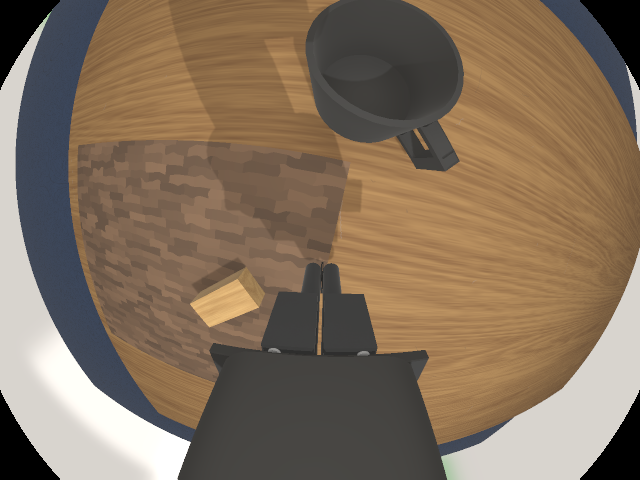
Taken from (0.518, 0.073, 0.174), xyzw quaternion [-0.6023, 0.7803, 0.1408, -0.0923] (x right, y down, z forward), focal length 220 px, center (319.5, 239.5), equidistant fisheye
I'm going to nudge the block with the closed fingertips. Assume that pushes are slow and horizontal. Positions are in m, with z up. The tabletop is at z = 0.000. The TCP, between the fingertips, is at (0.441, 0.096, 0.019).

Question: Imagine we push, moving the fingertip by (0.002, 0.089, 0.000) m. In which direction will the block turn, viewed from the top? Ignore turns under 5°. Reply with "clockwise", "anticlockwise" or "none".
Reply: anticlockwise

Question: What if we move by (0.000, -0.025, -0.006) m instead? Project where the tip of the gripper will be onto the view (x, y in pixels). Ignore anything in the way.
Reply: (351, 260)
